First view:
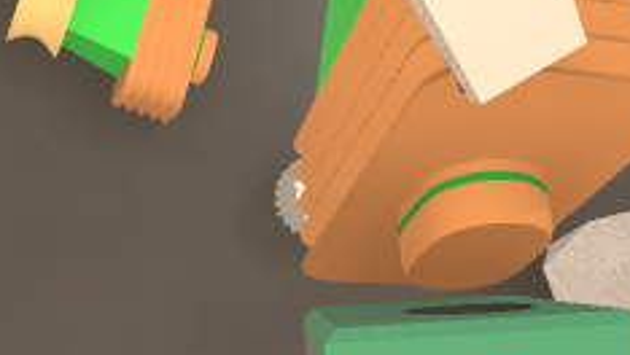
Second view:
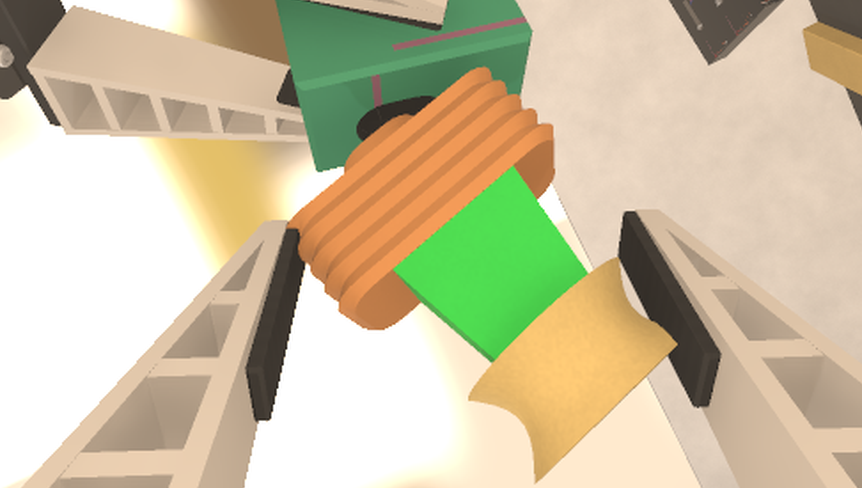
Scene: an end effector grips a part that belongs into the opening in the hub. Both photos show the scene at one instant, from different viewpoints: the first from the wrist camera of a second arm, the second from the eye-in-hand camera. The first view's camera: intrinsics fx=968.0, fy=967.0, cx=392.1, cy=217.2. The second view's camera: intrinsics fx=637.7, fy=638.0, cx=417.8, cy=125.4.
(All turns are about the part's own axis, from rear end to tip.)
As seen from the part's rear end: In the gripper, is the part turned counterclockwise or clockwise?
counterclockwise
